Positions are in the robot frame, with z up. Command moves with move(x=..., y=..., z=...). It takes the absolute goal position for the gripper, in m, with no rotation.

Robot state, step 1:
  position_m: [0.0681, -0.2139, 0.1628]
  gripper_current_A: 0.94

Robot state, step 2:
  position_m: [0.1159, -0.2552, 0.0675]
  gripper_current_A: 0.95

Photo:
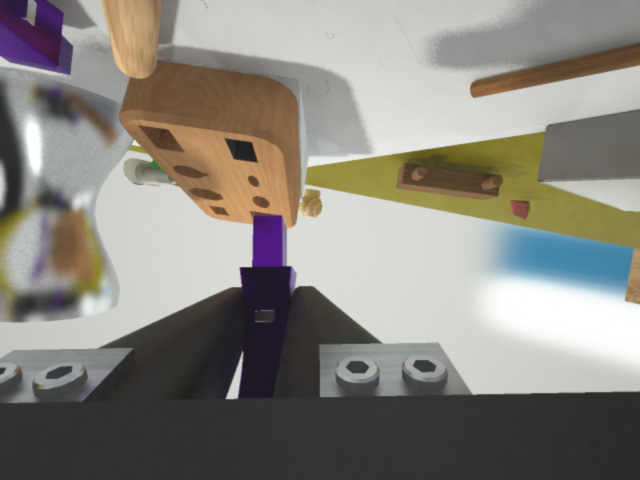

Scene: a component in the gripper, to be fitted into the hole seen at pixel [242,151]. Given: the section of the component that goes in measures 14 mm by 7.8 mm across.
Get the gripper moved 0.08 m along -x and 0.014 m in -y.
move(x=0.0359, y=-0.2692, z=0.0675)

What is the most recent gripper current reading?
0.95 A
